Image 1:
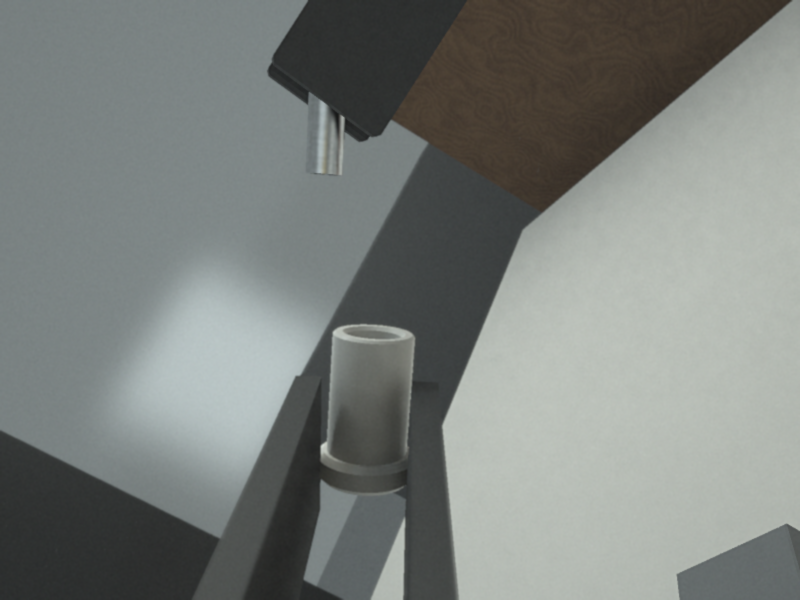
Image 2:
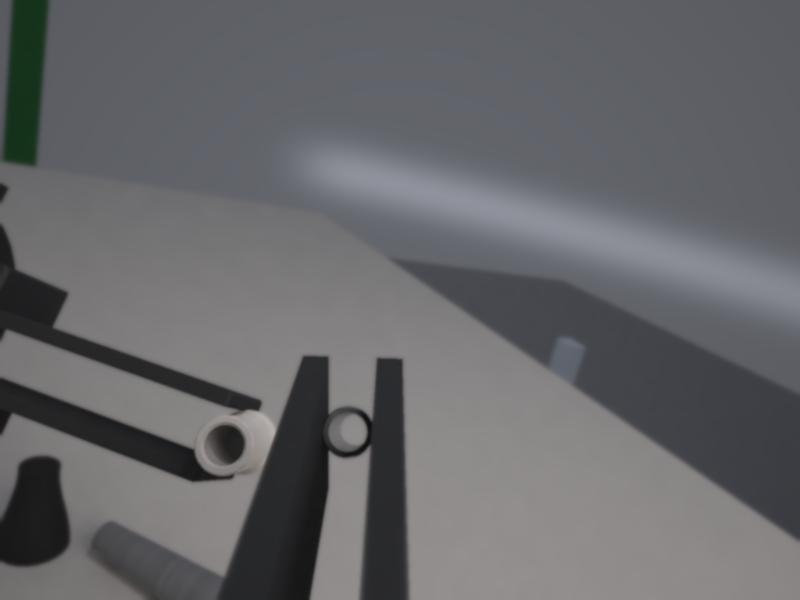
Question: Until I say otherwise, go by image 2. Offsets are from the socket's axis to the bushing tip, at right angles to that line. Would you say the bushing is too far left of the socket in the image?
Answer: No
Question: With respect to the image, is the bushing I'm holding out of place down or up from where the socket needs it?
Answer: up
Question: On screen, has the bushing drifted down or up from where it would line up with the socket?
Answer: Up
